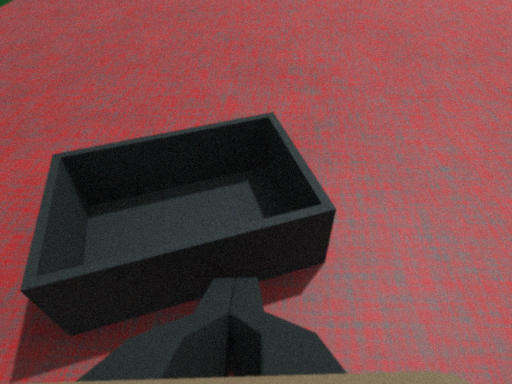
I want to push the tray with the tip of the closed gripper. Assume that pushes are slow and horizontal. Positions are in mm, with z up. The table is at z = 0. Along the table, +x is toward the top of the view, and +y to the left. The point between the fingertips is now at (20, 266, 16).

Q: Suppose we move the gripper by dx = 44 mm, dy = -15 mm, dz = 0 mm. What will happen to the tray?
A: It slides, and turns counterclockwise by about 25° (seen from above).

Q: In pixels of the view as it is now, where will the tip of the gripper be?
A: (272, 212)

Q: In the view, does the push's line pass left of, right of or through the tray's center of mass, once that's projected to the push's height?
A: Right of it
